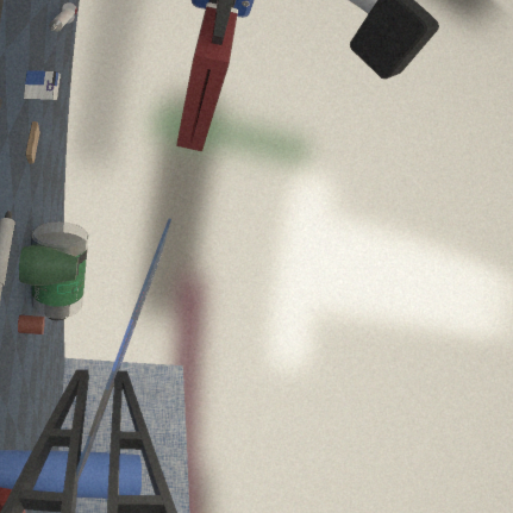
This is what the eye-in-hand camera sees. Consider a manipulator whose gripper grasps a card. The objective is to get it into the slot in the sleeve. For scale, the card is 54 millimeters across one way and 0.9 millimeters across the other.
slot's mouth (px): (198,110)
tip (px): (163,243)
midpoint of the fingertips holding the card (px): (101,374)
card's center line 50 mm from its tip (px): (112,379)
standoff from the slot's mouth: 71.3 mm
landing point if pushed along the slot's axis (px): (195,92)
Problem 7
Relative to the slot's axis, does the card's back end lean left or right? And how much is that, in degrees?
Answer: left, 9 degrees
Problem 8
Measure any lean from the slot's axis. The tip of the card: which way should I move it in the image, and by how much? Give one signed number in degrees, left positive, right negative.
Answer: 9°
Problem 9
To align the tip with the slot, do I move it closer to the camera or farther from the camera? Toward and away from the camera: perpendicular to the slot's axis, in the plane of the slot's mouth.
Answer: farther
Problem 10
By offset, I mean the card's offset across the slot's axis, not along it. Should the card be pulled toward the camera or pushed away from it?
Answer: pushed
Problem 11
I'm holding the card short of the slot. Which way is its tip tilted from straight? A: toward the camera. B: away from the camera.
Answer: A
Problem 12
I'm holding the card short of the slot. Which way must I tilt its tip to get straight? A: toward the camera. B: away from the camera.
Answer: B
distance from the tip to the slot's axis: 11.8 mm
